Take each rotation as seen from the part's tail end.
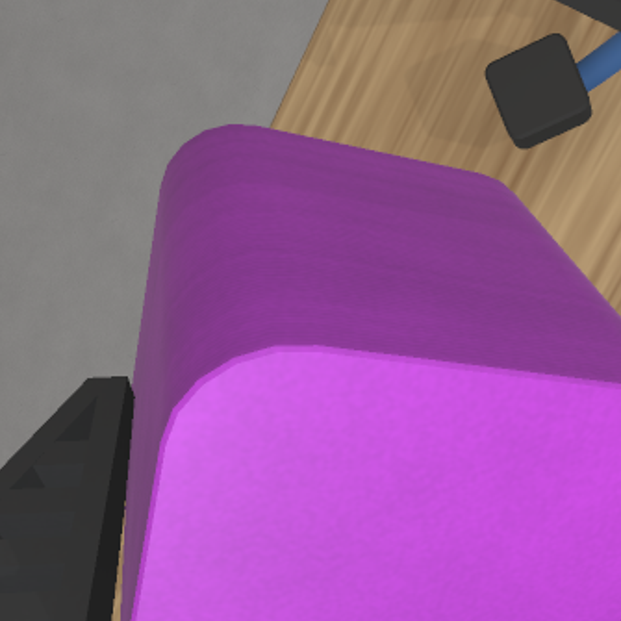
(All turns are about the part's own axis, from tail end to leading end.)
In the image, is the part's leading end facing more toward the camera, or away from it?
away

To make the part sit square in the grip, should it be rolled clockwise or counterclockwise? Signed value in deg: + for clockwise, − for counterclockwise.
-15
